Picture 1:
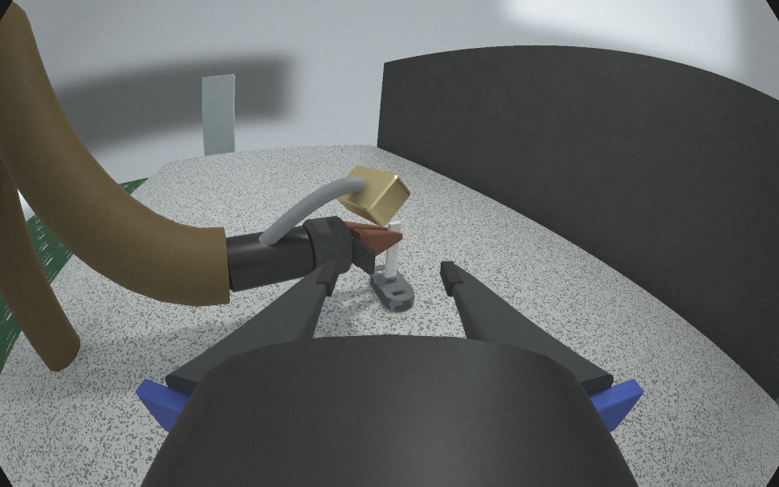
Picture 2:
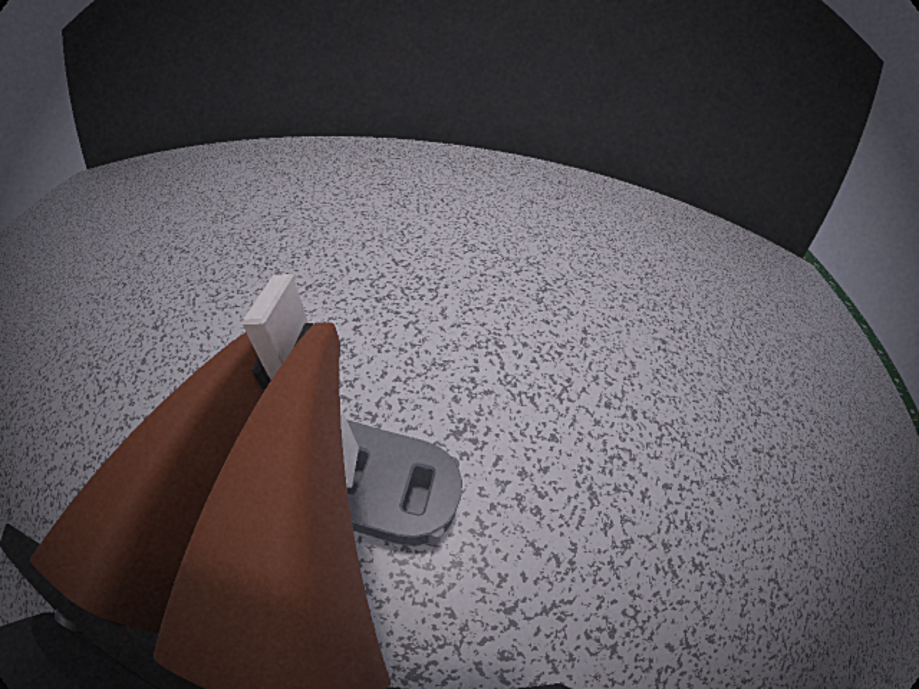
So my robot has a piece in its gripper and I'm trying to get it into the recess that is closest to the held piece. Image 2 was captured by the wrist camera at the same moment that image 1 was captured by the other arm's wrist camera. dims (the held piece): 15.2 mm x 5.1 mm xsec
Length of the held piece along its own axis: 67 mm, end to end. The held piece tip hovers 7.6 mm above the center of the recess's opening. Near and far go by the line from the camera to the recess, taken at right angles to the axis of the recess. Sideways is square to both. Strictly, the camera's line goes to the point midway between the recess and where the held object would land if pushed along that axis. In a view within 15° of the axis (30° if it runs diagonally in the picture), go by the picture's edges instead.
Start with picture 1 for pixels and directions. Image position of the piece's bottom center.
[390, 276]

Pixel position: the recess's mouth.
[390, 280]

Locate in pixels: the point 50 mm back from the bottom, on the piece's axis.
[393, 237]

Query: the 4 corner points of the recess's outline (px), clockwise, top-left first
[383, 280], [396, 277], [398, 281], [385, 283]

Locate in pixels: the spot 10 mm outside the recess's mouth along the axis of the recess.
[391, 274]

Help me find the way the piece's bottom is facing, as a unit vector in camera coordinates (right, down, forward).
[-0.07, 0.93, 0.36]

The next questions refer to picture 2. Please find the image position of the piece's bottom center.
[348, 466]

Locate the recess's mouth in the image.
[351, 469]

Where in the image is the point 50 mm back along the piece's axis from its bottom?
[294, 359]

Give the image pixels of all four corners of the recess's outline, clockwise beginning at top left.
[350, 446], [369, 451], [353, 494], [334, 488]

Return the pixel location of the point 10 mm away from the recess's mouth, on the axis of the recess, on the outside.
[347, 458]

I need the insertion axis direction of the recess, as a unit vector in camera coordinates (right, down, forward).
[-0.10, 0.68, 0.73]

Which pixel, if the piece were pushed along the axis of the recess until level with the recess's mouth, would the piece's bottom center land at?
[352, 475]

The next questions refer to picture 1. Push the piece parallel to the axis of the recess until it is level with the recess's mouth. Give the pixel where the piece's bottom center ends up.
[389, 281]

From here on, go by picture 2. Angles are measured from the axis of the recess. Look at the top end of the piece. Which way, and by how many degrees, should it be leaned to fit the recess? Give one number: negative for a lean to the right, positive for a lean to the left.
-3°

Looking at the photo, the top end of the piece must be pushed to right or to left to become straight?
right

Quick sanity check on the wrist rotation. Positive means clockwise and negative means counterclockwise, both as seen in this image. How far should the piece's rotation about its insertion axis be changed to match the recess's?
11°

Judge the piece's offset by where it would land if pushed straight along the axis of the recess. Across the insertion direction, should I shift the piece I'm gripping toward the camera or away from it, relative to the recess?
I should shift it away from the camera.

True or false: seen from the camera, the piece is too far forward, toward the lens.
True

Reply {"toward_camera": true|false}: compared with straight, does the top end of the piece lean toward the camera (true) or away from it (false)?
{"toward_camera": false}

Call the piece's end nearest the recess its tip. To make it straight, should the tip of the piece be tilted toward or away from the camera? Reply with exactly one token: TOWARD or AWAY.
AWAY
